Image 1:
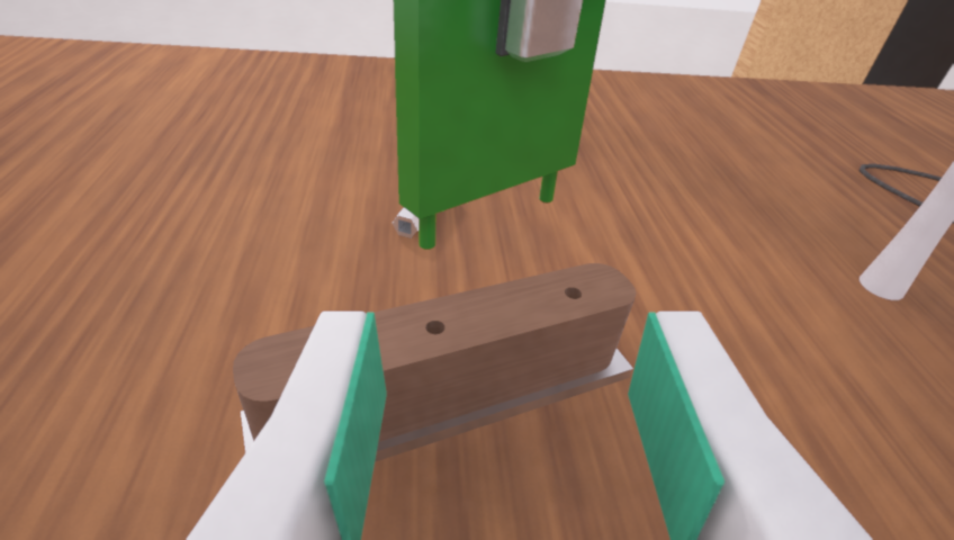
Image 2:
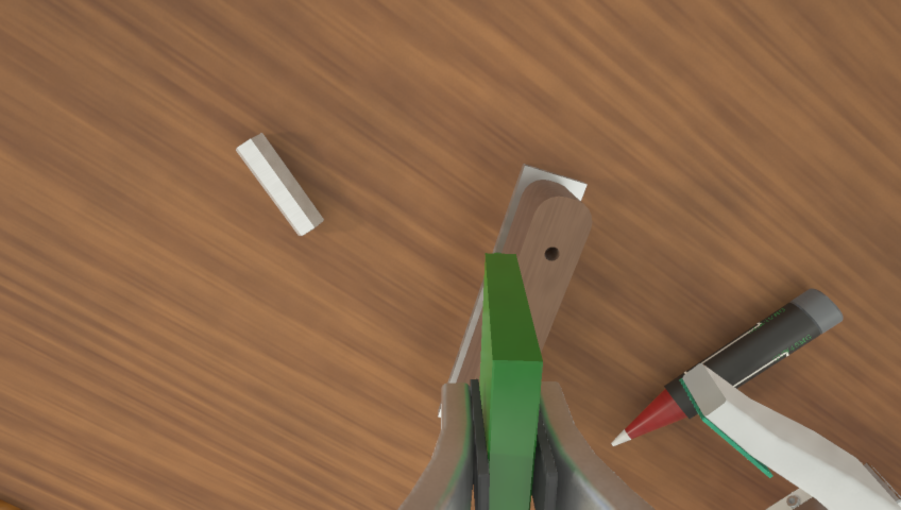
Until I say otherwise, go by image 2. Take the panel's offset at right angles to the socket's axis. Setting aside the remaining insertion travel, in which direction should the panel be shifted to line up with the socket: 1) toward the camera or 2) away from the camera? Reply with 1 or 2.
2
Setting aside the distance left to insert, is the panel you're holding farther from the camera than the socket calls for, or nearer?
Nearer
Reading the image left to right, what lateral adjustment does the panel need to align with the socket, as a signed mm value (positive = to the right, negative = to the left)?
+14.4 mm
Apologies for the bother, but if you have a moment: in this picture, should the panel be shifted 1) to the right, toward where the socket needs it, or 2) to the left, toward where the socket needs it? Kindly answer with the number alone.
1
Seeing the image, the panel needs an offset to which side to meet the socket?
The right
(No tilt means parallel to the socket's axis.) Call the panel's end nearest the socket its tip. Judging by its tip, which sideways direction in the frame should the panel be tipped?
Left
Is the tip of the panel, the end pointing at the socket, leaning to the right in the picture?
Yes
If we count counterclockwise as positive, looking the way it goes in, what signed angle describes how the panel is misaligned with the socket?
15.6°
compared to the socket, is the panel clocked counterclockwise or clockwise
counterclockwise
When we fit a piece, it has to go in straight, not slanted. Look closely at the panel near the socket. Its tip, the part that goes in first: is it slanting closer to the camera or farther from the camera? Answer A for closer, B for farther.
B
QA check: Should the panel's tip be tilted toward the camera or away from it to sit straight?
The tip should be tilted 1.8° toward the camera.
